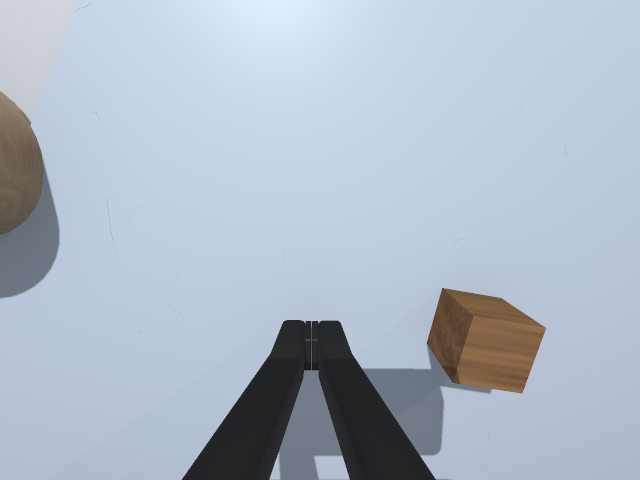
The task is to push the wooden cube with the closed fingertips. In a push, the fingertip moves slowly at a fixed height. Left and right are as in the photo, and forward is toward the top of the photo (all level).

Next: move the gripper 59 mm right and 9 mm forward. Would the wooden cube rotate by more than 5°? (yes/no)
yes
